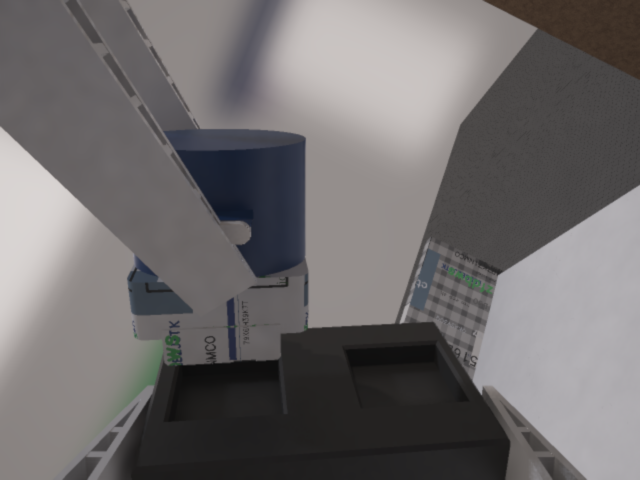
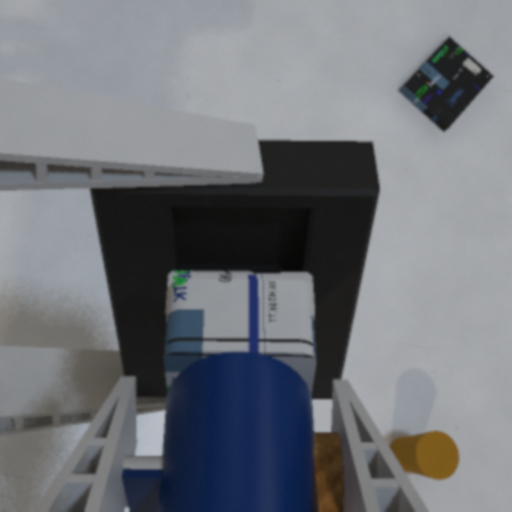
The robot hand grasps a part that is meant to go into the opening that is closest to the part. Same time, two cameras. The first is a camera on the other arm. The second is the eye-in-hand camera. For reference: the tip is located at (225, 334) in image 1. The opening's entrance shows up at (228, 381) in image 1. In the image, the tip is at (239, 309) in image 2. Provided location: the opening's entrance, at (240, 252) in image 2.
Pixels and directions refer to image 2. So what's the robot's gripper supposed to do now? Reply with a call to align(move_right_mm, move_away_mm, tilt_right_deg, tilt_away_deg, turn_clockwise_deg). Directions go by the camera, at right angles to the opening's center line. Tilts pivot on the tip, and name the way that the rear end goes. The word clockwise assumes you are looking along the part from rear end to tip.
align(0.0, 0.0, 0, 0, 0)
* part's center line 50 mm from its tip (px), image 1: (216, 163)
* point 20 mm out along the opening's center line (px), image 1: (225, 322)
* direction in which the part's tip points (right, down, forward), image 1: [-0.01, 0.94, 0.35]
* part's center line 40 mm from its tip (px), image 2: (238, 488)
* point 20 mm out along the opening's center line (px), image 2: (239, 325)
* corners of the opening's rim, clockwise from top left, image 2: (171, 209), (310, 210), (301, 290), (177, 289)
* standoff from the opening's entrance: 15.9 mm
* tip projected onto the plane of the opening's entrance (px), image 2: (240, 252)
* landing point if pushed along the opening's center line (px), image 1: (228, 381)
